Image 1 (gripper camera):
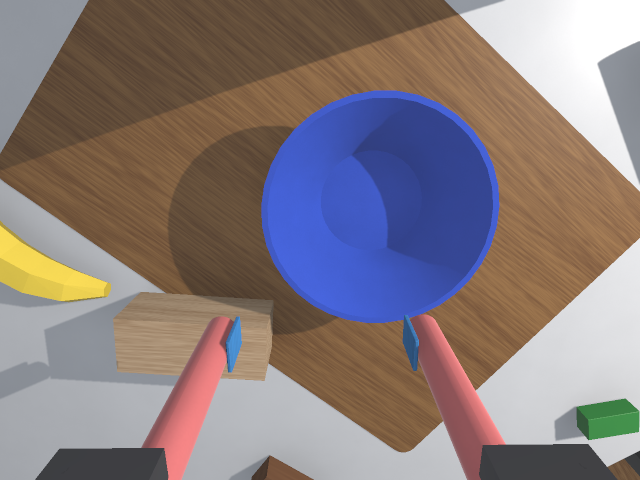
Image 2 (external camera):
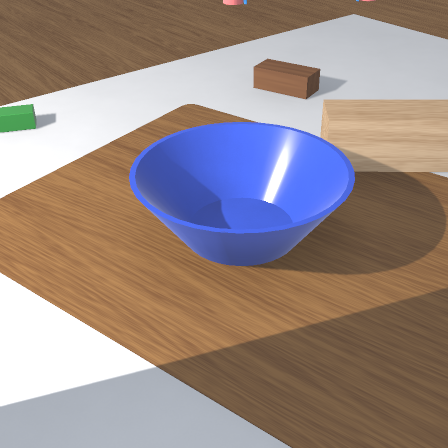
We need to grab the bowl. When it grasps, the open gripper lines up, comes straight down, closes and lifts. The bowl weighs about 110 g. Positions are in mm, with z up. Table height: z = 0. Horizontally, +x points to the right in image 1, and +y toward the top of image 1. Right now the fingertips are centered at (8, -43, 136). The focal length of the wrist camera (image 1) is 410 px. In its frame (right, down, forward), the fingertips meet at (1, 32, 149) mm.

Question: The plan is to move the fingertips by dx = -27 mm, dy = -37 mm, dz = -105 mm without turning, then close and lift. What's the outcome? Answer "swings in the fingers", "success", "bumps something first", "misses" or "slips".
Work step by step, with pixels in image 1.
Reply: Open fingertips: (232, 299) and (325, 298)
Their height above the table: 31 mm
Way in: a finger hits the bowl at (325, 304).
Answer: bumps something first

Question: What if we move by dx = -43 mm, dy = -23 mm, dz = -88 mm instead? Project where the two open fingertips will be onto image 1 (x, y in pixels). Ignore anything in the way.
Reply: (197, 290) and (297, 289)

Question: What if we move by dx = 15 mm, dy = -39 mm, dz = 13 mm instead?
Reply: (282, 445) and (445, 443)

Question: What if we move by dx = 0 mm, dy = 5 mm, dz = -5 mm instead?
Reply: (242, 312) and (401, 310)

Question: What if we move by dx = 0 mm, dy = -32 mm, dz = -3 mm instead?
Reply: (247, 397) and (396, 396)

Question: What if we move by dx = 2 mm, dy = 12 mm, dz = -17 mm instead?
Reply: (251, 282) and (400, 281)

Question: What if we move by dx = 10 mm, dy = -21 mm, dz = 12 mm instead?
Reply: (266, 401) and (435, 399)

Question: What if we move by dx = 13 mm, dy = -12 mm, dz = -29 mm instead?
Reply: (283, 321) and (417, 320)
